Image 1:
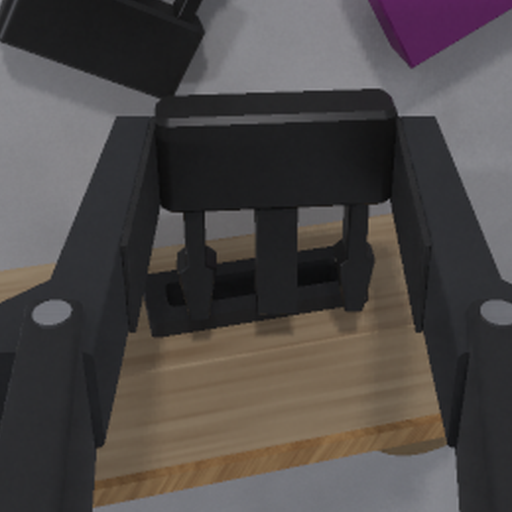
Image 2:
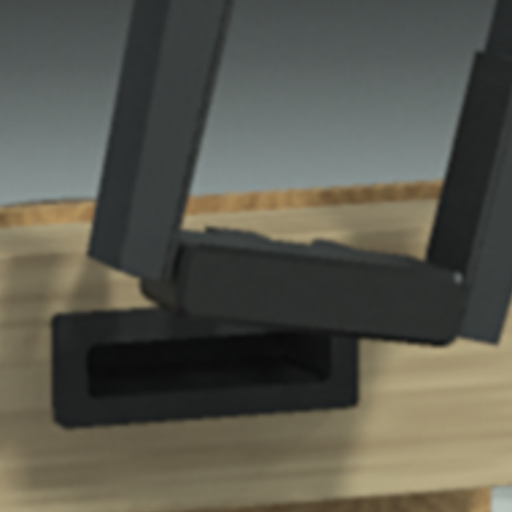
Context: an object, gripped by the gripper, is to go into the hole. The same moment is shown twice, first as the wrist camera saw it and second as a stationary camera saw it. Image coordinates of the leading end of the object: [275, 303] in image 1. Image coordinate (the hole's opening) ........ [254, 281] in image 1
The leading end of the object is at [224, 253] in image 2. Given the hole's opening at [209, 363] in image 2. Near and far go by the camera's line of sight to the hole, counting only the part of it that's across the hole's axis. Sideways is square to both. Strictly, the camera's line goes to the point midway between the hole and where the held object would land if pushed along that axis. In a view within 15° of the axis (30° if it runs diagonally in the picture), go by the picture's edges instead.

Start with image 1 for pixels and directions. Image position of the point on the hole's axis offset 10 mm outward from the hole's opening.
[253, 242]
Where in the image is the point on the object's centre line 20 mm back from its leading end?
[275, 215]
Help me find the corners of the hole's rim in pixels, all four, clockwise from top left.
[163, 283], [333, 257], [344, 279], [169, 307]
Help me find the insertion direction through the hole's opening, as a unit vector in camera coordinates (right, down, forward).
[0.00, 0.86, 0.50]
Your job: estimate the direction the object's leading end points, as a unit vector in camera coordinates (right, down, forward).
[0.00, 0.86, 0.50]
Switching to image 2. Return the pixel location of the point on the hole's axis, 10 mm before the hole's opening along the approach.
[231, 374]
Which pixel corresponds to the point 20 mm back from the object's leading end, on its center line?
[269, 273]
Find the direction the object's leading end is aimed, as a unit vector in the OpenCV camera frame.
[-0.18, -0.23, 0.96]
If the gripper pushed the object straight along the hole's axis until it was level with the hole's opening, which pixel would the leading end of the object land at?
[207, 245]
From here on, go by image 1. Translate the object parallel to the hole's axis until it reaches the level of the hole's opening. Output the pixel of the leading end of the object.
[275, 334]
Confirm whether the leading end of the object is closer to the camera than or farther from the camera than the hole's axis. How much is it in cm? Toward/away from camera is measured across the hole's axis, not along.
1.66 cm closer
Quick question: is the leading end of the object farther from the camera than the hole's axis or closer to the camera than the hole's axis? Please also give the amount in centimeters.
1.66 cm closer
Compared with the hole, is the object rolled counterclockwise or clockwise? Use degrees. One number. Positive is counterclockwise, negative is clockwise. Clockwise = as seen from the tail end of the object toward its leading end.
-10
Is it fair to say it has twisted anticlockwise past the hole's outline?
No
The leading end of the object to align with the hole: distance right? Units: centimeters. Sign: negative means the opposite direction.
-0.42
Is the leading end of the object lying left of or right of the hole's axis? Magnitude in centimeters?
0.42 cm right
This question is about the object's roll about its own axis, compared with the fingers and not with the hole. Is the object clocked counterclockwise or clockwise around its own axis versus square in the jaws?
Counterclockwise
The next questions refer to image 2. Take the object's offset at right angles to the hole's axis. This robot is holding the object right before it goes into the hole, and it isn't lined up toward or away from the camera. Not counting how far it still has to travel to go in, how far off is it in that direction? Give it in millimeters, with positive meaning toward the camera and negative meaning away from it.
+8.3 mm
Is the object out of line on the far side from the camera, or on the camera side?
On the camera side, 8.3 mm.
